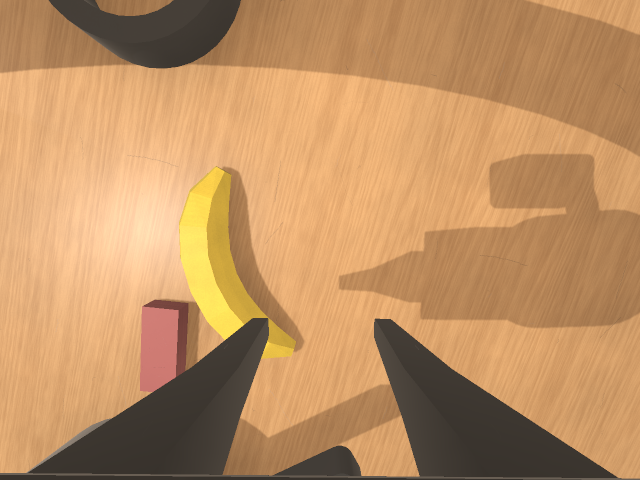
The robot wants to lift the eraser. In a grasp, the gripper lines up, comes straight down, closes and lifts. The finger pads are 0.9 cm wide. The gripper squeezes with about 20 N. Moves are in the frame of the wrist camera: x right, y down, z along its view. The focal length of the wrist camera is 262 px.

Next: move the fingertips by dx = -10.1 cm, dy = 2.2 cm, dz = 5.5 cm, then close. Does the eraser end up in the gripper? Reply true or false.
true
